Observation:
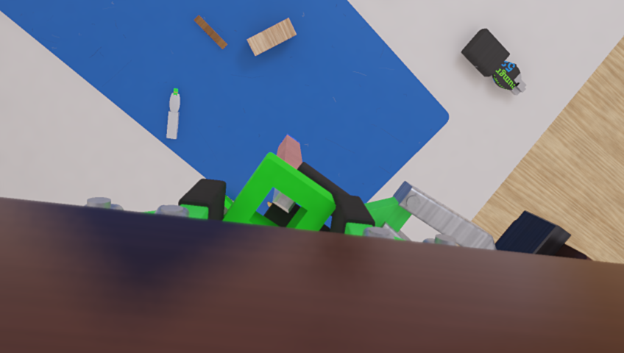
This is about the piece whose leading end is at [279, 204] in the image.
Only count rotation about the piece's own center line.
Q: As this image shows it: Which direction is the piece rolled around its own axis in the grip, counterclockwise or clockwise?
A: Clockwise

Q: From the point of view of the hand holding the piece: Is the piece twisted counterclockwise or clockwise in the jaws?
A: Clockwise
